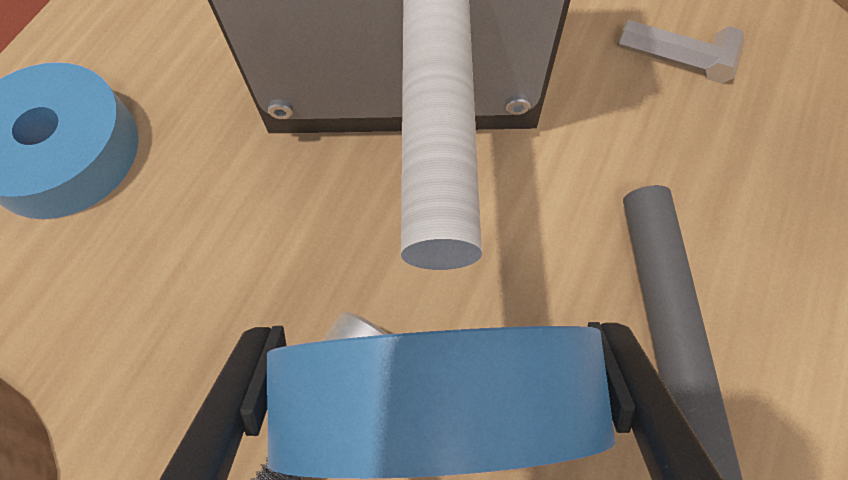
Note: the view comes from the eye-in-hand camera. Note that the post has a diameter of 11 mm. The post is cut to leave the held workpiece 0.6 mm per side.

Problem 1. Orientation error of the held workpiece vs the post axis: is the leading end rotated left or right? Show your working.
Leading end at (433, 343)
10 mm back along its center line: (438, 421)
If it were straight, that would be at (434, 421)
The difference has a component of 4.3 px right
At about 7.85 px/mm, that's 4.3 / 7.85 = 0.5 mm
Its rear end leans asin(0.5 / 10) = 3° that way, so its leading end points left
=> Left
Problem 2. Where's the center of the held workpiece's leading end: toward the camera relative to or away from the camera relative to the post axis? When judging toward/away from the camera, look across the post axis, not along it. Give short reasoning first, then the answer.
Leading end at (433, 343), post at (441, 255)
Gap along the axis ≈ 11.2 mm
Pushed straight on, it lands at (432, 264)
Its miss has a component of 8.9 px away from the camera
Scale that way ≈ 2.73 px/mm
Offset = 8.9 / 2.73 = 3.3 mm
=> Away
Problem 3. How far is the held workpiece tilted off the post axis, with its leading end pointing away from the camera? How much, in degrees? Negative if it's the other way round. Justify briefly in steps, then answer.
Leading end at (433, 343)
10 mm back along its center line: (438, 421)
If it were straight, that would be at (434, 421)
The difference has a component of 1.9 px away from the camera
At about 1.0 px/mm, that's 1.9 / 1.0 = 1.9 mm
Its rear end leans asin(1.9 / 10) = 11° that way, so its leading end points toward the camera
=> -11
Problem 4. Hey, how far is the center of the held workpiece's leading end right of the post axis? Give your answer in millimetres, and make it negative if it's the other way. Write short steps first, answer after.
Leading end at (433, 343), post at (441, 255)
Gap along the axis ≈ 11.2 mm
Pushed straight on, it lands at (432, 264)
Its miss has a component of 9.4 px left
Scale that way ≈ 7.24 px/mm
Offset = 9.4 / 7.24 = 1.3 mm
=> -1.3
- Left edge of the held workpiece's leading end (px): (273, 353)
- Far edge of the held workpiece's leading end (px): (433, 350)
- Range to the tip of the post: 8.0 cm
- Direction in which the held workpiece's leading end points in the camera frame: [-0.07, -0.97, 0.23]
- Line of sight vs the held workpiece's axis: 87°
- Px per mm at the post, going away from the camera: 2.8
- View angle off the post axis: 67°
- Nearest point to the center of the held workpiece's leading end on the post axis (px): (443, 336)
